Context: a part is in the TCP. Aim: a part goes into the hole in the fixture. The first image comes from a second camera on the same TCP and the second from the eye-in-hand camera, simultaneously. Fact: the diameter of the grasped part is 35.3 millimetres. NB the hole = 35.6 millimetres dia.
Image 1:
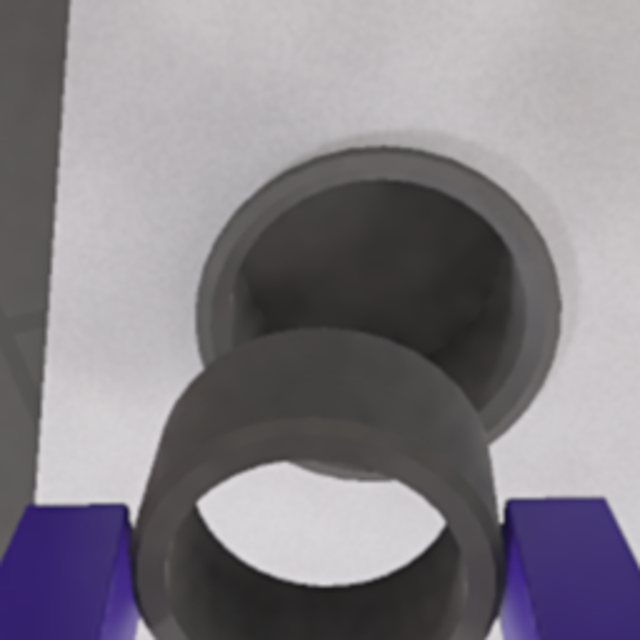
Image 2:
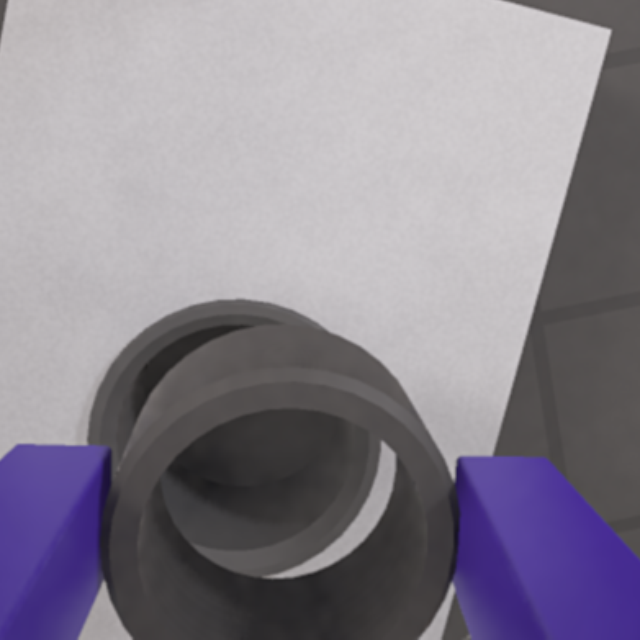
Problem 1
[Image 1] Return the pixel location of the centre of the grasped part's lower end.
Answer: [323, 479]
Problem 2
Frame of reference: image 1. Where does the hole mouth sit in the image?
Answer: [378, 331]
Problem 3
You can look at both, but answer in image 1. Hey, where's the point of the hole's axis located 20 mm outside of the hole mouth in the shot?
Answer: [385, 416]
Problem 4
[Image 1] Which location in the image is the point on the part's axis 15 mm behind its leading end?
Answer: [317, 566]
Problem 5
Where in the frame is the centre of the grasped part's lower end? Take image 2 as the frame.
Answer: [279, 468]
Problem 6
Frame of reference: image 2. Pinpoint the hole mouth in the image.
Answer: [235, 445]
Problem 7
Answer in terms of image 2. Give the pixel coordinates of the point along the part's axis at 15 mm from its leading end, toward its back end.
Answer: [284, 530]
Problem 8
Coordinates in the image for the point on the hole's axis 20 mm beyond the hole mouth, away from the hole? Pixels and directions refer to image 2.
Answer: [225, 508]
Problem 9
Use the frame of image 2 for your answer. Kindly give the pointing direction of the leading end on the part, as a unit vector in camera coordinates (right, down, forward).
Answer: [-0.10, -0.14, 0.98]
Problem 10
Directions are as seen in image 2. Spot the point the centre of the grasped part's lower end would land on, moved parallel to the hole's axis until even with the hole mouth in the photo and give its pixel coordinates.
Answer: [281, 405]
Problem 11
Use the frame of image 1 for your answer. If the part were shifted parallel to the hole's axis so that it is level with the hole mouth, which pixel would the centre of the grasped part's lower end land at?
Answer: [324, 378]
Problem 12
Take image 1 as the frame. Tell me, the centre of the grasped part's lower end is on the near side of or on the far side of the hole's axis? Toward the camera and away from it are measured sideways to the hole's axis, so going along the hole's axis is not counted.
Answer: far side
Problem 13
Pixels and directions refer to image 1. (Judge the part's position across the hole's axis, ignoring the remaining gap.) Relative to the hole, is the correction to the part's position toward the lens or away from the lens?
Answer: Toward the lens
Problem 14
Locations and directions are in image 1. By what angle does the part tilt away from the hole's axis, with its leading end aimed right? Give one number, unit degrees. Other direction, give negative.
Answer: 2
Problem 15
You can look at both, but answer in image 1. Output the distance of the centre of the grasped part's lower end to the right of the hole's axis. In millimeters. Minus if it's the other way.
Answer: -6.7
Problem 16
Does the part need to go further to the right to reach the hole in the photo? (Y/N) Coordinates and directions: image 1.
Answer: Y
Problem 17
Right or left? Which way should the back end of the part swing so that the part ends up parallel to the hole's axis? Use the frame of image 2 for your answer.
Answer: left
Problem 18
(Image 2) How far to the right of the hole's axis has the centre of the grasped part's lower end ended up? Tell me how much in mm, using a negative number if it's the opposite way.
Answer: 6.0
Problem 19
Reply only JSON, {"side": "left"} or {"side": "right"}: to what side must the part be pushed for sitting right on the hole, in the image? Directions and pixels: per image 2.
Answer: {"side": "left"}
